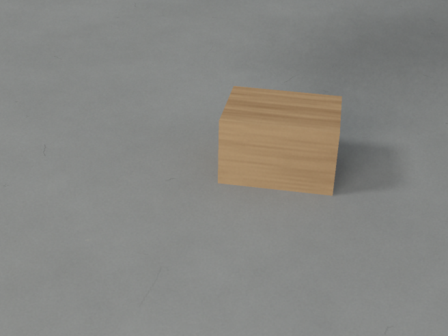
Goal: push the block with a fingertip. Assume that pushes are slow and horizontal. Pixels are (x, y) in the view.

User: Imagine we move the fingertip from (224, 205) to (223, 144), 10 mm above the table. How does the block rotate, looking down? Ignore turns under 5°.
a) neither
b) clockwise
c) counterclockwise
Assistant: b

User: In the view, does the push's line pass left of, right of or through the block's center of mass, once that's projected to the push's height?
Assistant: Left of it

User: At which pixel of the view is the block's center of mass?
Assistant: (281, 138)

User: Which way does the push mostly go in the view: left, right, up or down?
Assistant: up
